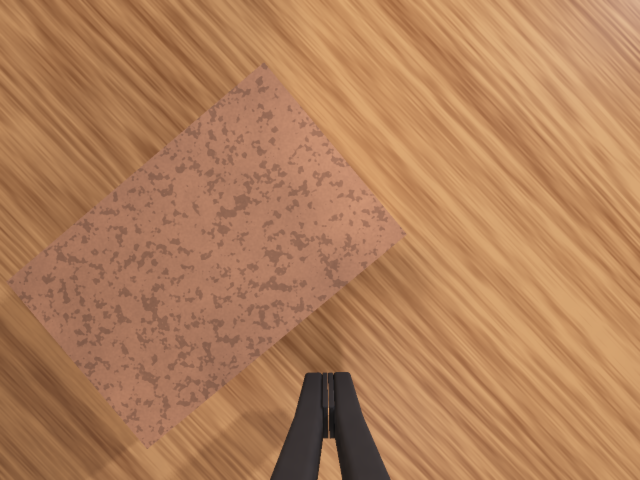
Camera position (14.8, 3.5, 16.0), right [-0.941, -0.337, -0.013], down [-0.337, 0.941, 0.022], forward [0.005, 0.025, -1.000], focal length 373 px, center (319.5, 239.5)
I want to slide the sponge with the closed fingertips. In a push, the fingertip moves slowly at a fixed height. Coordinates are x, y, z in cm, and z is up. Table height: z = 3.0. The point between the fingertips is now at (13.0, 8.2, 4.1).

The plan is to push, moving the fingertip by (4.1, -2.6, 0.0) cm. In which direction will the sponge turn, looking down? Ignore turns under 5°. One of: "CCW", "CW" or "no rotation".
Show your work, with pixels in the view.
The push goes from (328, 386) to (233, 268).
In the view, it goes mostly up.
The center of mass is at (218, 255).
The push's line passes through the center of mass.
Pushing up, through the center of mass, slides it with almost no turn.
Answer: no rotation
